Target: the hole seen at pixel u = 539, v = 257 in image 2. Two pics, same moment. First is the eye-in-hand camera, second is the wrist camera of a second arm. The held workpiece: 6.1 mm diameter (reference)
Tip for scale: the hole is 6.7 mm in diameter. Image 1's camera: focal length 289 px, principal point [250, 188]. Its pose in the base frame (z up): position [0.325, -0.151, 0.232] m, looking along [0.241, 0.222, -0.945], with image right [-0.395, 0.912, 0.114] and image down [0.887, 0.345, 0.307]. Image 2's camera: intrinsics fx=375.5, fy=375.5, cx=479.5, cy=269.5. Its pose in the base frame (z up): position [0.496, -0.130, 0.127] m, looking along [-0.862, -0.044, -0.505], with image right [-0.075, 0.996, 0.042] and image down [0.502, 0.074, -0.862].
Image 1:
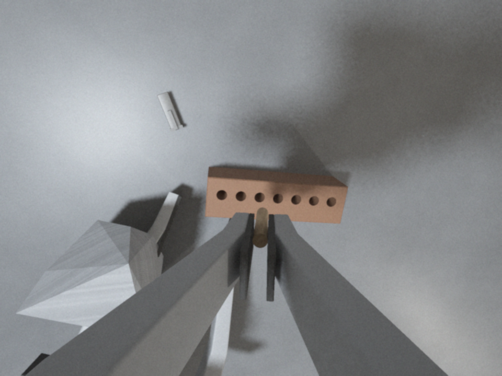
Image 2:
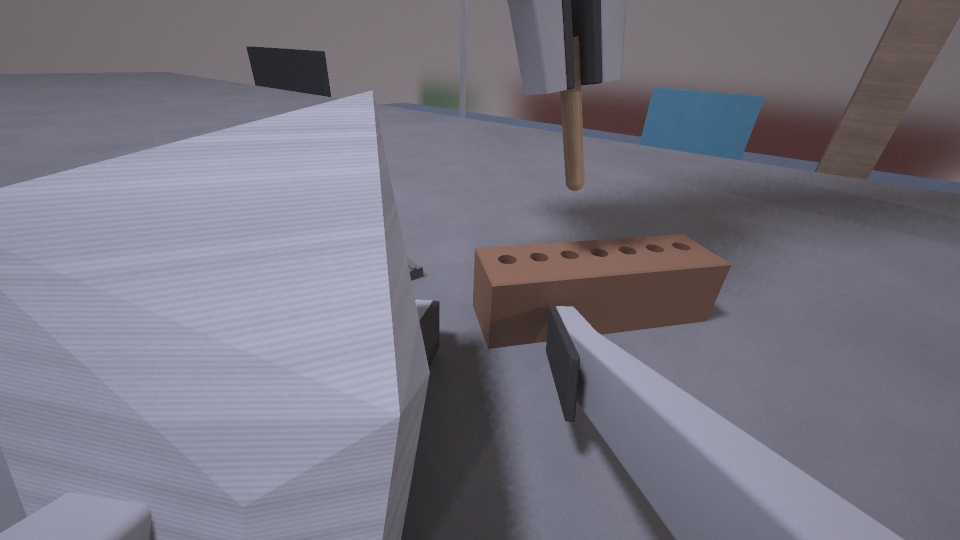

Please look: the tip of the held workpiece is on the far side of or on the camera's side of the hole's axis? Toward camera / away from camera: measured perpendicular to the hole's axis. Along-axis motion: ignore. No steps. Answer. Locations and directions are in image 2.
far side

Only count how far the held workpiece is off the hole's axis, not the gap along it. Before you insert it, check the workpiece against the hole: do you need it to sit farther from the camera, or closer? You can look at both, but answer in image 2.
Closer
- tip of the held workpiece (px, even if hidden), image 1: [262, 211]
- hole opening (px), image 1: [240, 196]
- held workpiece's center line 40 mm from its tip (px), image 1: [260, 237]
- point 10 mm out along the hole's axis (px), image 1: [242, 201]
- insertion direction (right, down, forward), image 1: [-0.11, -0.31, 0.94]
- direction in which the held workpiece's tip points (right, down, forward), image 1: [0.06, -0.19, 0.98]
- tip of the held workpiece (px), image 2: [575, 190]
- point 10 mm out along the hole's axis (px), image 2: [542, 231]
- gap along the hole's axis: 24.2 mm
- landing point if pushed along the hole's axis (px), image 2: [564, 254]
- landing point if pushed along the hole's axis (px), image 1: [256, 196]

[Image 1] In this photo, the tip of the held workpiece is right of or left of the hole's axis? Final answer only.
right

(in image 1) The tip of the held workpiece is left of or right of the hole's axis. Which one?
right
